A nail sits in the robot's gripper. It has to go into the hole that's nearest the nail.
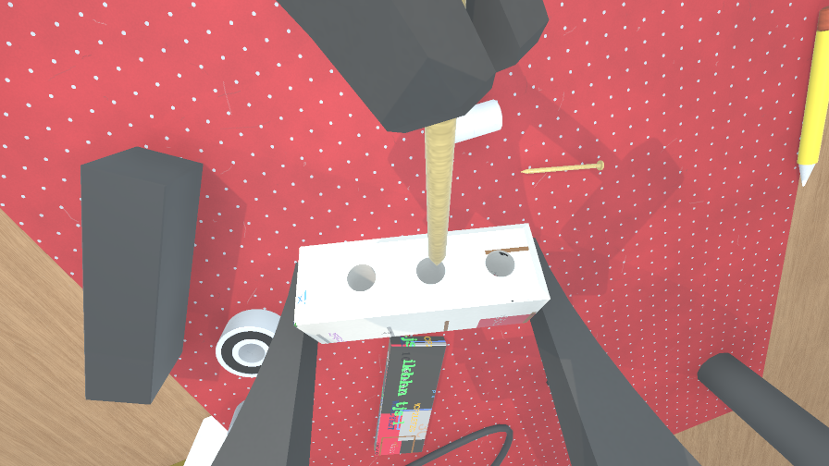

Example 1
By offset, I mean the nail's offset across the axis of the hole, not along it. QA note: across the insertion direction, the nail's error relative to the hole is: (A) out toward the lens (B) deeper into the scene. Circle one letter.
A

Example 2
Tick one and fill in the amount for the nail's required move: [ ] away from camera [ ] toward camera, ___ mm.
Away from camera, 1 mm

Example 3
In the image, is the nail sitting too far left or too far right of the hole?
Right

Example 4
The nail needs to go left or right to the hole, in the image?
Left

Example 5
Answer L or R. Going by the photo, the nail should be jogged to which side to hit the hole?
L
